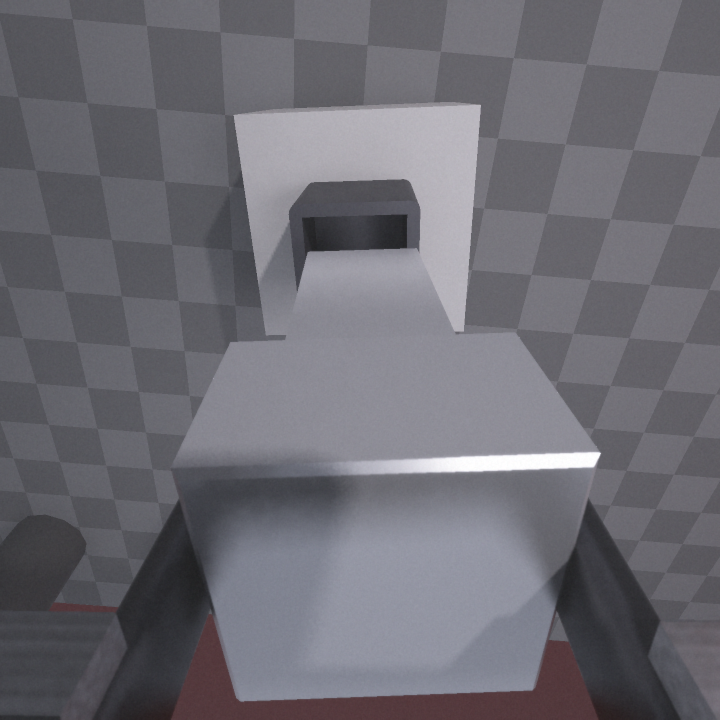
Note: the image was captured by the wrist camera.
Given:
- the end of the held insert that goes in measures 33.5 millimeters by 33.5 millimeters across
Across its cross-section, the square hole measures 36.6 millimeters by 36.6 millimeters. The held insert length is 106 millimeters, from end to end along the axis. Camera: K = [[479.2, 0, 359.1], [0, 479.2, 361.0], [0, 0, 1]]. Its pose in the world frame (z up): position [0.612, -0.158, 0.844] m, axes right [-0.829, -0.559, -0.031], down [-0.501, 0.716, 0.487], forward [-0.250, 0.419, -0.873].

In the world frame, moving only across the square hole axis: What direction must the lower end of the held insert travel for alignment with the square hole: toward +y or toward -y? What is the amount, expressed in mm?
-y, 1.1 mm
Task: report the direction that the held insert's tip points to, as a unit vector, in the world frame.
[0.04, 0.03, -1.00]
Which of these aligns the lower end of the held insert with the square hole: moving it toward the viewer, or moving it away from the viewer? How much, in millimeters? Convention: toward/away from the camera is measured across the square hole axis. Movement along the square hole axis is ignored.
toward, 3.2 mm
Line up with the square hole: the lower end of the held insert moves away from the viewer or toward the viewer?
toward
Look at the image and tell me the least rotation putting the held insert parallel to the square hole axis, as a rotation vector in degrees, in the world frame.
[-2, 2, 0]
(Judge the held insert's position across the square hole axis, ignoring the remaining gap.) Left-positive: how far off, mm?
-3.5 mm
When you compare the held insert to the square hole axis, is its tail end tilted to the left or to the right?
right
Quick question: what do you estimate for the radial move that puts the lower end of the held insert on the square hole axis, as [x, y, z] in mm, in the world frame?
[4.7, -1.1, 0.0]
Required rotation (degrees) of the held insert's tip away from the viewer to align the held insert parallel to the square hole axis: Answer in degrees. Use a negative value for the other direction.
-0.4
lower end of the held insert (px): [363, 301]
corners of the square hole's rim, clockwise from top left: [301, 217], [407, 214], [406, 312], [310, 314]
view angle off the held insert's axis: 21.9 degrees
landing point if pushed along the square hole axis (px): [365, 276]
